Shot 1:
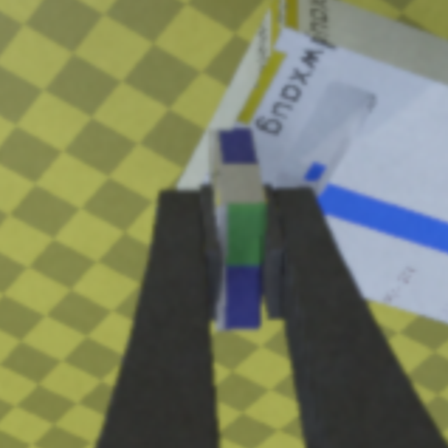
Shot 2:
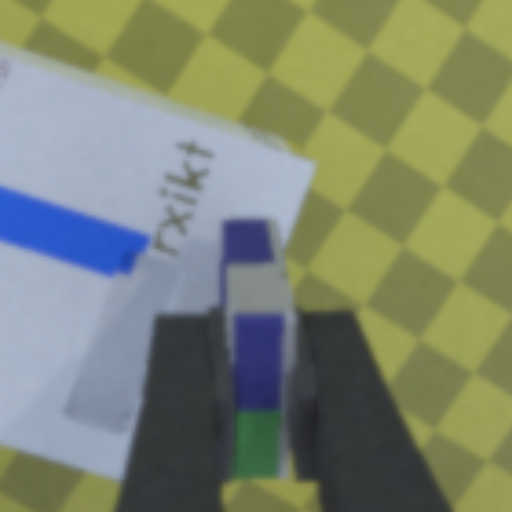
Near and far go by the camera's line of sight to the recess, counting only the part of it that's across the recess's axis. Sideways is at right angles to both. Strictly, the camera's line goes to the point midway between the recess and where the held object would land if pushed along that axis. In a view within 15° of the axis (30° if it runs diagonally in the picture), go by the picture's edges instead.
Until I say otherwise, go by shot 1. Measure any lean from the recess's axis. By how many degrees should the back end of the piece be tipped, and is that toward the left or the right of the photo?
5.8°, toward the left.
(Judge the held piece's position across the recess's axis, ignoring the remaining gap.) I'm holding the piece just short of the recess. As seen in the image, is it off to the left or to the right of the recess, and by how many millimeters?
To the left, 13.1 mm
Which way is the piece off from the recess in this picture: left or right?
left
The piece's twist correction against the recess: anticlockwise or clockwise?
The twist correction is clockwise.
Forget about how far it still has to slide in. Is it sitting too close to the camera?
No
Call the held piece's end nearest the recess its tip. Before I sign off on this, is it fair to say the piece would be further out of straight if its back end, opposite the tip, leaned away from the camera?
No
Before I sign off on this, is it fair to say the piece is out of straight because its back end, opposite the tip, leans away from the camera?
No
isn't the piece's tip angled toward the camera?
no
